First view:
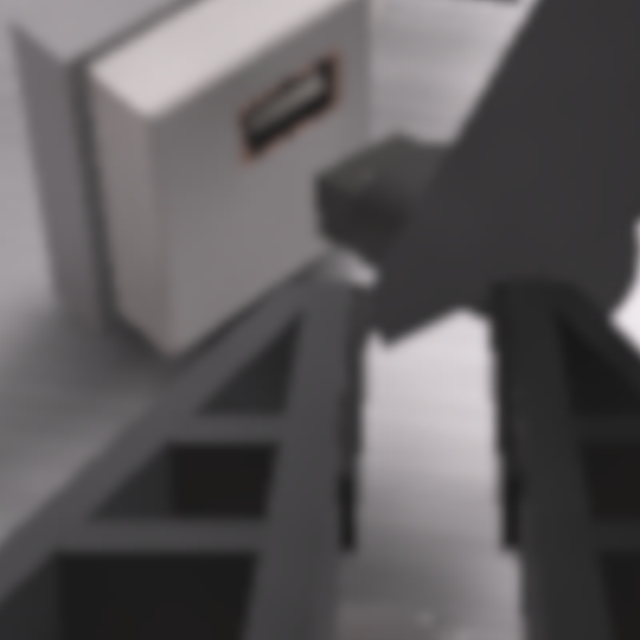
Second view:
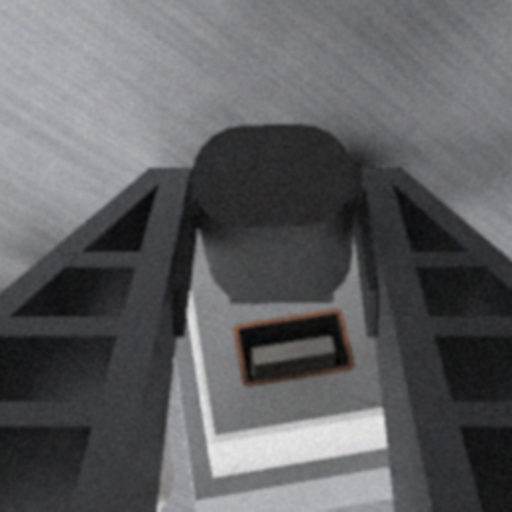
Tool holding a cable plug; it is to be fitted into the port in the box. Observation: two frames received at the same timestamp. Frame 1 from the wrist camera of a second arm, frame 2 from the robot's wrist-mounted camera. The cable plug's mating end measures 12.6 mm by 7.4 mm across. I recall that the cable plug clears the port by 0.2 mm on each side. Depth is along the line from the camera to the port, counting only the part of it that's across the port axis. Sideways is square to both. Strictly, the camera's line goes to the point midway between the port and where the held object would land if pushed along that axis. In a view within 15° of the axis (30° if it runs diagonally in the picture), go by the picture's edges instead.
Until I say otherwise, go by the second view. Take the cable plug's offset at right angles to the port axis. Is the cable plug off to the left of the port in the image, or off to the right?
It's off to the left.

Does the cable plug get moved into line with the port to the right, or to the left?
right

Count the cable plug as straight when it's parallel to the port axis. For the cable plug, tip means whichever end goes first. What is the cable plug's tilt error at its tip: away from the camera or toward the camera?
The tip is off by 15° away from the camera.

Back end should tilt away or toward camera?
away

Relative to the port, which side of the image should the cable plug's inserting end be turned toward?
Left

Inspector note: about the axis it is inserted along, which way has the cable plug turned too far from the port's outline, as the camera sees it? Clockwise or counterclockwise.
clockwise

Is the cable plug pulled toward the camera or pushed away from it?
pushed

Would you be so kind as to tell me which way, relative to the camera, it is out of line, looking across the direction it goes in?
Away from the camera
